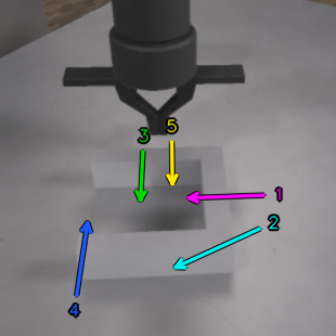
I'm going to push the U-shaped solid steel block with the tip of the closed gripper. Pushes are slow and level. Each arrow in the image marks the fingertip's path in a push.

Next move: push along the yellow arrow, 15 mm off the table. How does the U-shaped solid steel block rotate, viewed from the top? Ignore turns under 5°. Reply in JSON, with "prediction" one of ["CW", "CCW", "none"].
{"prediction": "none"}
